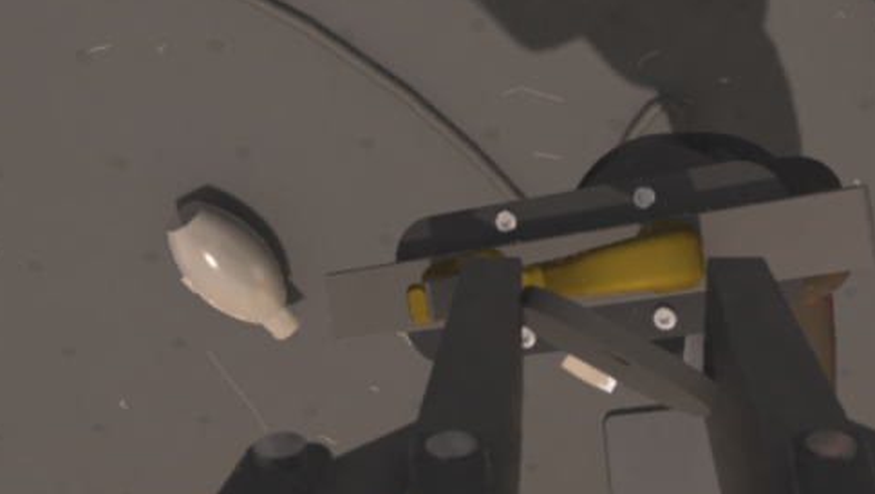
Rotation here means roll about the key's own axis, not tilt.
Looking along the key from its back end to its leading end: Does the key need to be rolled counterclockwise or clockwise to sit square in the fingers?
counterclockwise
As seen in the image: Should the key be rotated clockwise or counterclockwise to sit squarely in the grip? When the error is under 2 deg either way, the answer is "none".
counterclockwise
